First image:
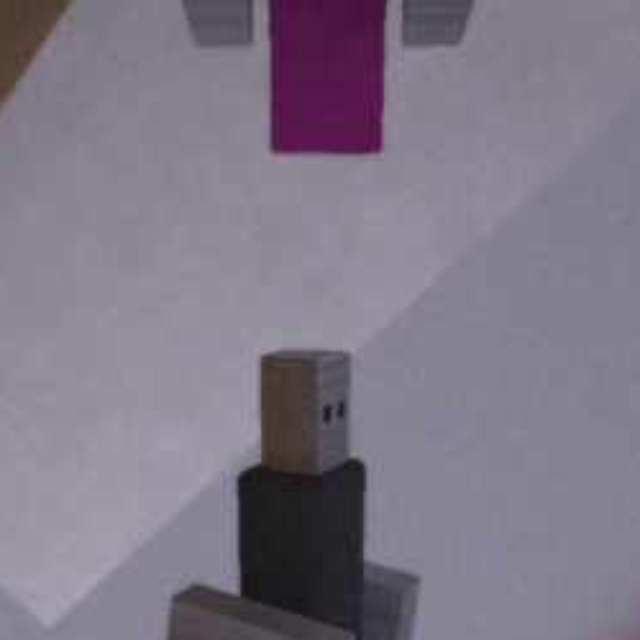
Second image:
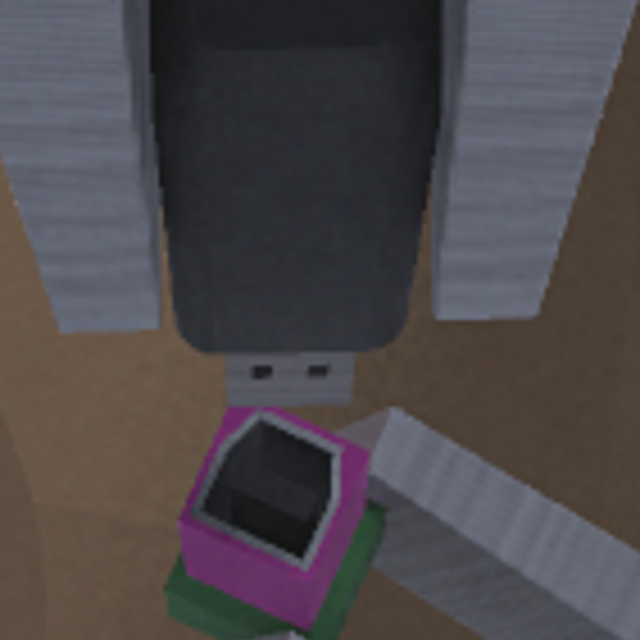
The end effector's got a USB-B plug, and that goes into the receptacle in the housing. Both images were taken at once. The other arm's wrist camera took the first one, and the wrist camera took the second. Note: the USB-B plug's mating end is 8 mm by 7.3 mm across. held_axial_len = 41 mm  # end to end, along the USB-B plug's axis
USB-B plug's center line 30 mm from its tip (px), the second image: (295, 91)
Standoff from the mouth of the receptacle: 1.9 cm

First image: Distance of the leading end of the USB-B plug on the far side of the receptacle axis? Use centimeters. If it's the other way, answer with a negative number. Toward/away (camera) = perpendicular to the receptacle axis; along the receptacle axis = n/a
0.0
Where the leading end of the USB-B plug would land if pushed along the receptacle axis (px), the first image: (303, 152)

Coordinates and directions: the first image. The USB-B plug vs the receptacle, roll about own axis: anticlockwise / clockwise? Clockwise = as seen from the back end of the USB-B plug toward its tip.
Anticlockwise
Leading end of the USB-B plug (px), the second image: (288, 348)
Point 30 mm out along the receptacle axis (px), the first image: (323, 455)

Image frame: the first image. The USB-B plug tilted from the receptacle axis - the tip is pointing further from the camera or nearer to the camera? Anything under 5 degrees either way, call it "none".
none
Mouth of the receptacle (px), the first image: (326, 152)
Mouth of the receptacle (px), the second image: (274, 486)
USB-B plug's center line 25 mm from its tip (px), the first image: (302, 579)
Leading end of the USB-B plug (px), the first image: (303, 353)
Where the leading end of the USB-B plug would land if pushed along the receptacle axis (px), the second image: (287, 458)
